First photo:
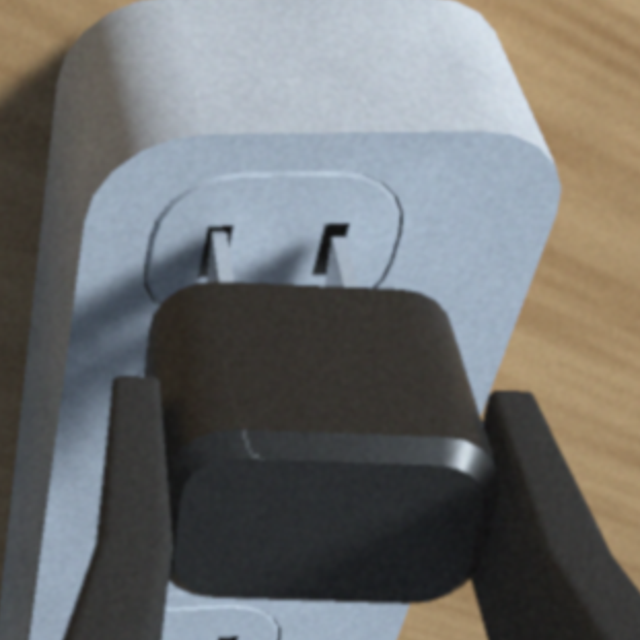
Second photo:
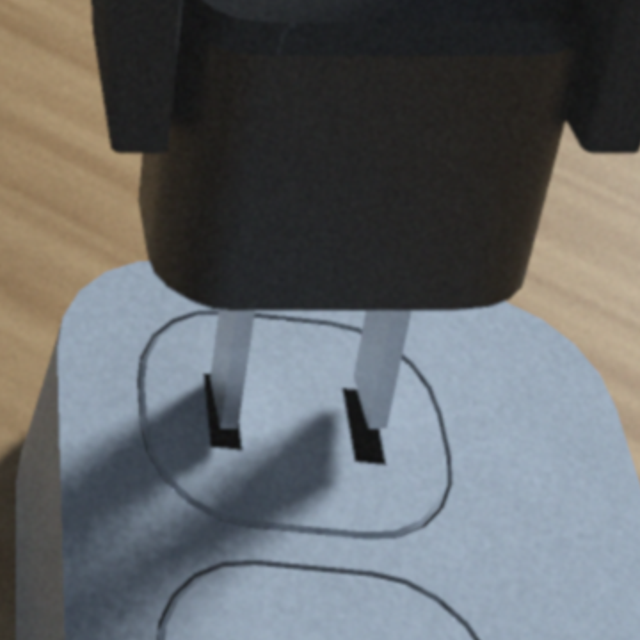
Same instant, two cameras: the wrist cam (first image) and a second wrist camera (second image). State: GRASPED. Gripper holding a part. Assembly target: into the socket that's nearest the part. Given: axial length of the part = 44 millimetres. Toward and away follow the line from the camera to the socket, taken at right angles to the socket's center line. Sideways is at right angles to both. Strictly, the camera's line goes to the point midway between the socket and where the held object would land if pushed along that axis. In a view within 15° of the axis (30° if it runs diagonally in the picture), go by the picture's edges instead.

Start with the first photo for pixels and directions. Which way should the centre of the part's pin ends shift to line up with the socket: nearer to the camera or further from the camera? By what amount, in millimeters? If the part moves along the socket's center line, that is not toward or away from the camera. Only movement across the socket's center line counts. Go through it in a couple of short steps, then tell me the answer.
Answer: The first photo: leading end at (275, 258), socket at (273, 250)
The second photo: leading end at (296, 405), socket at (293, 418)
Let g be the gap along the axis, d the offset away from the first photo's camera, and s the offset to the right in the first photo
s ≈ 0.0 mm
In the first photo it looks 0.9 mm out along the axis: 0.72 g + 0.7 d = 0.9
In the second photo it looks 1.1 mm out along the axis: 0.62 g - 0.51 d + 0.6 s = 1.1
Solving: g = 1.5 mm, d = -0.3 mm
So: 0.3 mm further
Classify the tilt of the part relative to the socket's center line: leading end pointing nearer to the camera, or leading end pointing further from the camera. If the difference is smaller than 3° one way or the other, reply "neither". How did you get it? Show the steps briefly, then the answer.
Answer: If it were straight, the part would be seen about 46° from end-on
It's seen about 33° from end-on
Its rear end leans 46 - 33 = 13° nearer to the camera, so its leading end points further from the camera
So: Further
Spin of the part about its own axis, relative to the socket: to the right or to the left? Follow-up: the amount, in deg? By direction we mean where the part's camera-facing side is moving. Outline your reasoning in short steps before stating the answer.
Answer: Across its leading end, its midline runs from (209, 255) to (341, 261)
Matched to the socket, that would run from (209, 254) to (341, 262)
So it's rolled about 1° to the left
So: 1° left
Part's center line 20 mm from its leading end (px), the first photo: (296, 368)
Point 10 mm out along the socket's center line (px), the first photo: (292, 317)
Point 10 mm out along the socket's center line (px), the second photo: (326, 352)
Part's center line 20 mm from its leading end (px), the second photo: (326, 226)
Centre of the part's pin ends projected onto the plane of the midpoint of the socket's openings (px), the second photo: (291, 415)
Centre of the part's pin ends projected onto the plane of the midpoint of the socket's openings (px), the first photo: (272, 248)
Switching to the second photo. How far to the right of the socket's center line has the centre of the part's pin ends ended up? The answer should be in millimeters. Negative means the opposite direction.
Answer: -0.3
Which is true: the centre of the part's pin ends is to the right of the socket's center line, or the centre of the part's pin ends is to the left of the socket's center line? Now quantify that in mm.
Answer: 0.3 mm left
